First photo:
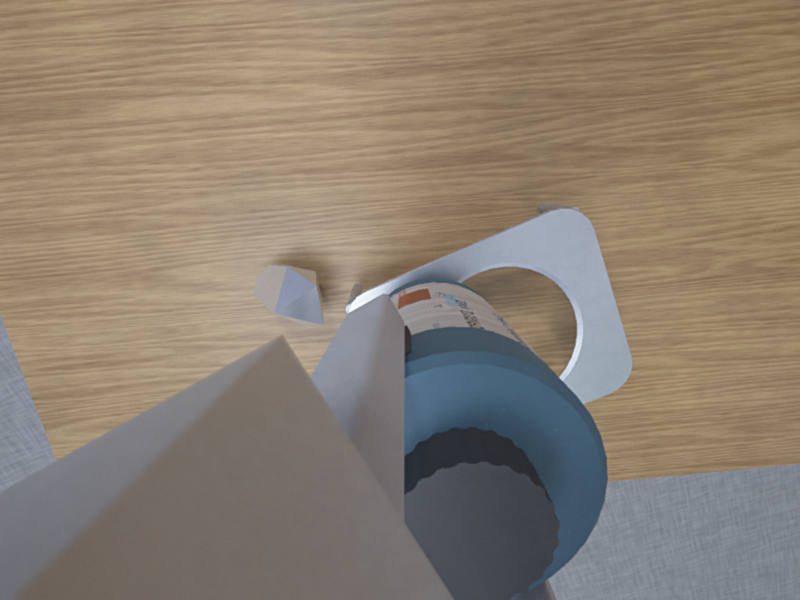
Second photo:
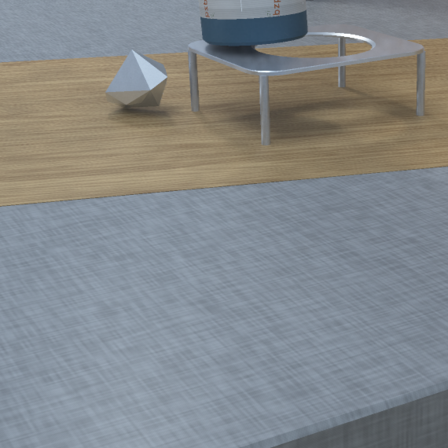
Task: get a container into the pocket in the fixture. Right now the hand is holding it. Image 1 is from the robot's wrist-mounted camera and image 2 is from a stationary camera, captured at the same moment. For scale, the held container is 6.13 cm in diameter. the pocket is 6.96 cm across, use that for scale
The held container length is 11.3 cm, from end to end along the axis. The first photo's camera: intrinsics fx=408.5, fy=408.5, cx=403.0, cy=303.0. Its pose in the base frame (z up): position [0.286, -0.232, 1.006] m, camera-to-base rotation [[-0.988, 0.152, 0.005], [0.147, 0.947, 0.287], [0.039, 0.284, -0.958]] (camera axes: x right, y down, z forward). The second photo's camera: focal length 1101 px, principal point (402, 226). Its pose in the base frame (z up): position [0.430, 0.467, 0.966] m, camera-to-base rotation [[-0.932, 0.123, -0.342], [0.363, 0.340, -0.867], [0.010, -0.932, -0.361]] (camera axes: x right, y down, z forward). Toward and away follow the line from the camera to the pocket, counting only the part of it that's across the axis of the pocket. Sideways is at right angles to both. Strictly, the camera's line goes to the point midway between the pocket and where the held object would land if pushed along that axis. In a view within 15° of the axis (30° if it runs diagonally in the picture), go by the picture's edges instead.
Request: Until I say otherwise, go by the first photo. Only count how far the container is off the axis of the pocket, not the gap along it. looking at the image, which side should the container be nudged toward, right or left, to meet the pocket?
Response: right

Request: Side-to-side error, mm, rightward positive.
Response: -29.8 mm

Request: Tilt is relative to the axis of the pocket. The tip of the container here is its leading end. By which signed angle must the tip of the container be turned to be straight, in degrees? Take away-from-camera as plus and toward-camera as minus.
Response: -4.9°

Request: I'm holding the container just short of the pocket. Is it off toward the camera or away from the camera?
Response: It's off toward the camera.

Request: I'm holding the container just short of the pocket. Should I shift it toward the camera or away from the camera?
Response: I should shift it away from the camera.

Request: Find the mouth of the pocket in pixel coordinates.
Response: (504, 340)

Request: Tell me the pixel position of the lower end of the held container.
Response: (432, 344)

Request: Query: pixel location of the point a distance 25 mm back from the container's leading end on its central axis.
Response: (437, 364)

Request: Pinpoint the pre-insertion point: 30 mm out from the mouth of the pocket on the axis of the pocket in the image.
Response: (525, 368)

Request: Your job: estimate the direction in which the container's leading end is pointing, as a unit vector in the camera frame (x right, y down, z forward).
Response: [0.00, -0.21, 0.98]

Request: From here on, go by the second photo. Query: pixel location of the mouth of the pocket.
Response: (313, 44)

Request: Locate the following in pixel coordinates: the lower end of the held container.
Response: (255, 38)

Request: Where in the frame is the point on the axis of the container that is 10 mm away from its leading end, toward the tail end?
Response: (254, 21)

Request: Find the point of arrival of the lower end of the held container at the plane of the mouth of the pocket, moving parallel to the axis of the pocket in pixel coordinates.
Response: (256, 46)

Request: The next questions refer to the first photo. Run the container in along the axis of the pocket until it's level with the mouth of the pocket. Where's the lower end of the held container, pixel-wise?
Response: (431, 340)
